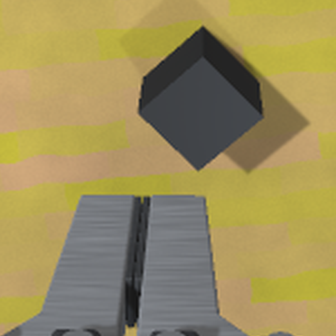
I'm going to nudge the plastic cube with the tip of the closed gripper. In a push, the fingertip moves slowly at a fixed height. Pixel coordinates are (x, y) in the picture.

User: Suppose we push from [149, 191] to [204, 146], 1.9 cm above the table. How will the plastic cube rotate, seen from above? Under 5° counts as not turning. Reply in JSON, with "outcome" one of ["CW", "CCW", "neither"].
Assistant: {"outcome": "CCW"}
